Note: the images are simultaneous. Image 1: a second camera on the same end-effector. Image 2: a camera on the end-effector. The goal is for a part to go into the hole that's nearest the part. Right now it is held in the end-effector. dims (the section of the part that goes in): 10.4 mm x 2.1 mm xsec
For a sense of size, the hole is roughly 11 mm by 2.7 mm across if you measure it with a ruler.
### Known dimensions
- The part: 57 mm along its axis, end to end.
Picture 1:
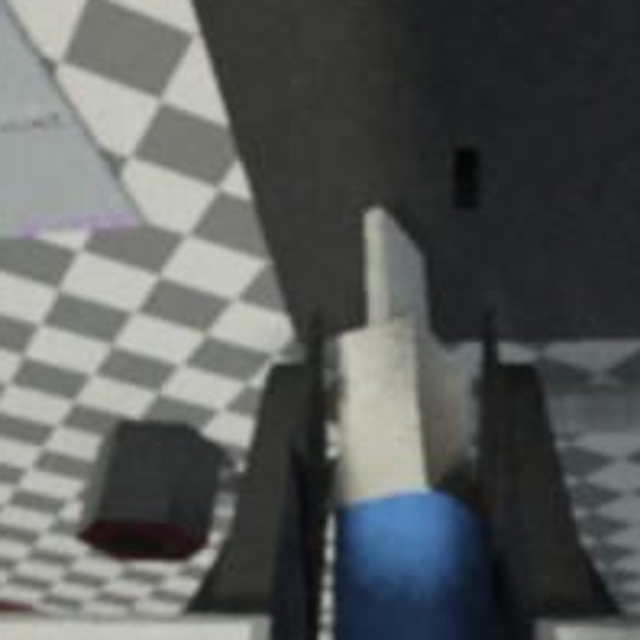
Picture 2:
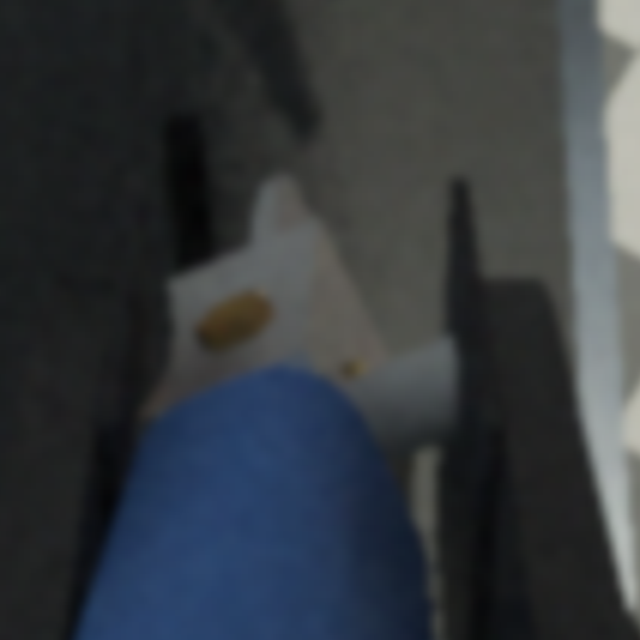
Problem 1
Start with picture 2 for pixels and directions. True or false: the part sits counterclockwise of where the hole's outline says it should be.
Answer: True.

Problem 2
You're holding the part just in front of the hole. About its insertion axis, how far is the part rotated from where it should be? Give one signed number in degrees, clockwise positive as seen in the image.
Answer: -21.6°

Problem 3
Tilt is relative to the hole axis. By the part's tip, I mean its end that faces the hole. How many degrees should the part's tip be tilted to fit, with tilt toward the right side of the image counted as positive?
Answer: -4.6°

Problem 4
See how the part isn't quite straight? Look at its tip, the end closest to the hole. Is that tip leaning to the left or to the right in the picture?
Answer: Right

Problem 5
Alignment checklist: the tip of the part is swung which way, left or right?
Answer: right

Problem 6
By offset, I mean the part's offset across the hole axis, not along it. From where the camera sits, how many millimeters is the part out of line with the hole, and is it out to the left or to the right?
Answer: 7.7 mm, to the right

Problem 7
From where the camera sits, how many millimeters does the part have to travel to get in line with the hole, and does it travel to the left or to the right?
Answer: 7.7 mm, to the left

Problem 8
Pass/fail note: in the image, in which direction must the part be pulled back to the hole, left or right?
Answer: Left

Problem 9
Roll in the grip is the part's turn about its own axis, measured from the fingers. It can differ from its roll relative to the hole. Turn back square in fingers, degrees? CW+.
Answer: +25.9°

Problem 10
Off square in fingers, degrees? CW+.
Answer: -25.9°

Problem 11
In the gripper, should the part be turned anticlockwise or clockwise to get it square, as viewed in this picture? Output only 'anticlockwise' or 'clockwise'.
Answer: clockwise
